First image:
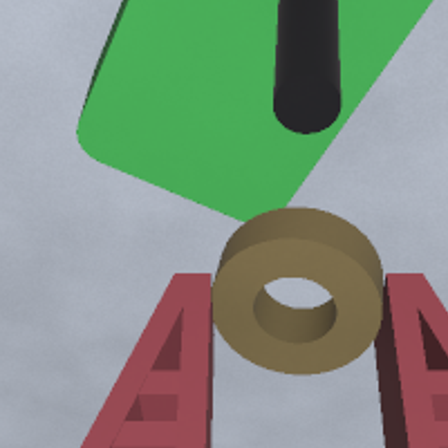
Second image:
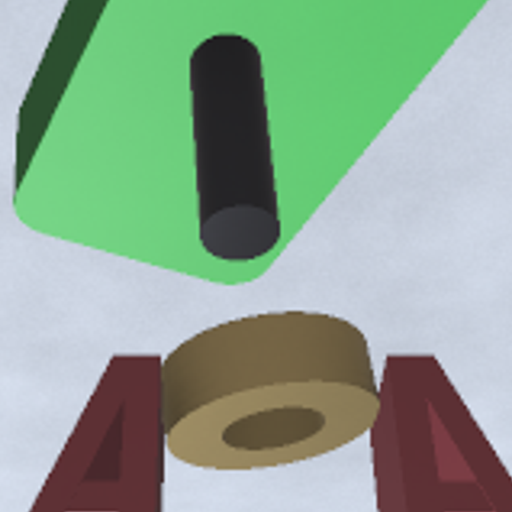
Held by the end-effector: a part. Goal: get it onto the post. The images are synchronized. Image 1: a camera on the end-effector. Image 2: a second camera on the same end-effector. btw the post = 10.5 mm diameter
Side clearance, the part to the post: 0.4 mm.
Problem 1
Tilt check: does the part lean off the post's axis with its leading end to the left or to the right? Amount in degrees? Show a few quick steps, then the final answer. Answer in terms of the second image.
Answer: Leading end at (261, 363)
10 mm back along its center line: (276, 447)
If it were straight, that would be at (269, 441)
The difference has a component of 7.4 px to the right
At about 9.47 px/mm, that's 7.4 / 9.47 = 0.8 mm
Its tail end leans asin(0.8 / 10) = 5° that way, so its leading end points to the left
Answer: 5° left
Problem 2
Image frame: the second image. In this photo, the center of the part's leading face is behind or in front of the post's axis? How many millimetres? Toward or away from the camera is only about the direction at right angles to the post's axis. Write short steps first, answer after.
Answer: The second image: leading end at (261, 363), post at (240, 234)
The first image: leading end at (300, 277), post at (307, 105)
Let g be the gap along the axis, d the offset away from the second image's camera, and s the offset to the right in the second image
s ≈ 1.2 mm
In the second image it looks 13.9 mm out along the axis: 0.75 g + 0.66 d = 13.9
In the first image it looks 23.3 mm out along the axis: 0.55 g - 0.83 d + 0.04 s = 23.3
Solving: g = 27.3 mm, d = -9.9 mm
Answer: 9.9 mm in front
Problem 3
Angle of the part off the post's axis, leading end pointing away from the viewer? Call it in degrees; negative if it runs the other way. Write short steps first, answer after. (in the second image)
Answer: If it were straight, the part would be seen about 55° from end-on
It's seen about 65° from end-on
Its tail end leans 65 - 55 = 10° away from the viewer, so its leading end points toward the viewer
Answer: -10
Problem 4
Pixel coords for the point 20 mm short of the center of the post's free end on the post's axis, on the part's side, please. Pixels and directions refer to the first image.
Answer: (306, 189)
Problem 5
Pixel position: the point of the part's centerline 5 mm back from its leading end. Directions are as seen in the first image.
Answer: (296, 298)
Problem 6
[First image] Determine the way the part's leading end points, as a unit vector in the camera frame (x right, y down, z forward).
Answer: [0.14, -0.66, 0.74]
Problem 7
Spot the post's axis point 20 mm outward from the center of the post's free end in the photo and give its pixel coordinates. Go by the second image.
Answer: (251, 361)
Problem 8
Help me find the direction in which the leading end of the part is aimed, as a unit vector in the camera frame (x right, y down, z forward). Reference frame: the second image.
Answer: [-0.14, -0.93, 0.35]
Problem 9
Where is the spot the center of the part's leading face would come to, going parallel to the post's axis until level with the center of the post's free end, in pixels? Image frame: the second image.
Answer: (244, 179)
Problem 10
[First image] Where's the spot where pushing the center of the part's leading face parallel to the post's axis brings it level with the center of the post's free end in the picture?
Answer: (302, 157)
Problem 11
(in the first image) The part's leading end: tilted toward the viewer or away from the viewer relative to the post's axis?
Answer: Away
